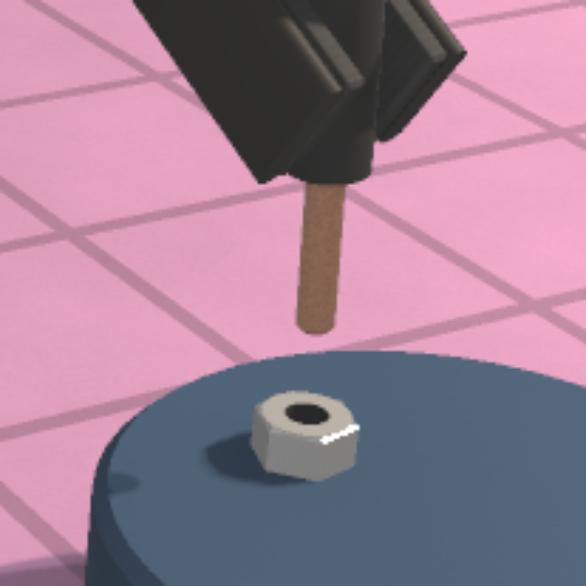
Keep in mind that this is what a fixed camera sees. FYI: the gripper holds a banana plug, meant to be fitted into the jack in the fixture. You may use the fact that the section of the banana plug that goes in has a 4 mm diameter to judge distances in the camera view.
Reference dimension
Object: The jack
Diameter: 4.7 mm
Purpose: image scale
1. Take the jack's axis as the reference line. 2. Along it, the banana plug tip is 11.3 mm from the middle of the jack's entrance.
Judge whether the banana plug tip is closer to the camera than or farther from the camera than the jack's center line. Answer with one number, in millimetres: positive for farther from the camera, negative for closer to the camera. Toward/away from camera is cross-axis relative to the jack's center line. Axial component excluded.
-3
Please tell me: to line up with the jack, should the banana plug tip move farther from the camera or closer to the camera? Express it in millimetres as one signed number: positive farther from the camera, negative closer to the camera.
3
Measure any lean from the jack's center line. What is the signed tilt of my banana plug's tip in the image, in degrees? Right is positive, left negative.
2°
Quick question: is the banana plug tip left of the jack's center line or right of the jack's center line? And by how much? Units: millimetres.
0 mm
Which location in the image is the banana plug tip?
(314, 329)
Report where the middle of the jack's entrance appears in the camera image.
(306, 414)
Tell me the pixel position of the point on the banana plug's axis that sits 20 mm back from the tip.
(328, 149)
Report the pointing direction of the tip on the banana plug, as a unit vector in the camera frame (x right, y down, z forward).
[0.01, 0.91, 0.42]
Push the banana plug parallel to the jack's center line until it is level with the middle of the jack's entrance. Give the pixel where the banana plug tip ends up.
(303, 425)
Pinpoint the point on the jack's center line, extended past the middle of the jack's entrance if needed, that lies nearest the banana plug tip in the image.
(318, 318)
